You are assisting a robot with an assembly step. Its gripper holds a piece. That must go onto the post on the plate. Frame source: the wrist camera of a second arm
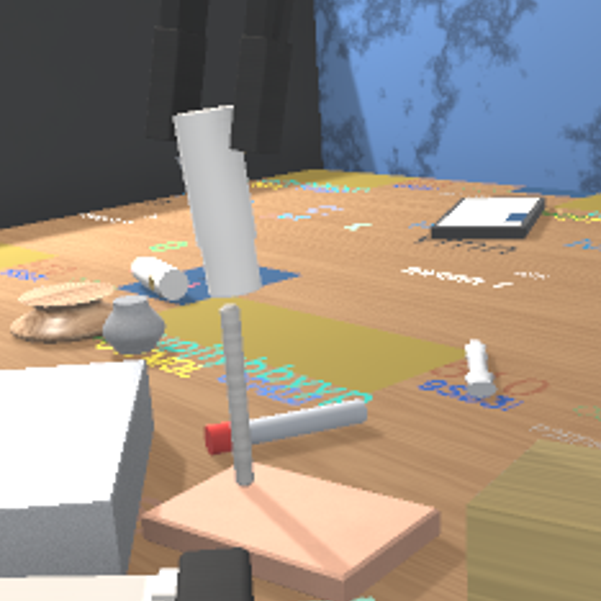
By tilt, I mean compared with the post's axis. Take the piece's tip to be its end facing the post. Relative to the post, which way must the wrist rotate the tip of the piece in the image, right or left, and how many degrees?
Left, 5 degrees

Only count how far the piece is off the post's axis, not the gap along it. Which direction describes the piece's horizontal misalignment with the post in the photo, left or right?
Right

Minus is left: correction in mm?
-2.0 mm

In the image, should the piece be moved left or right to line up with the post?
Left
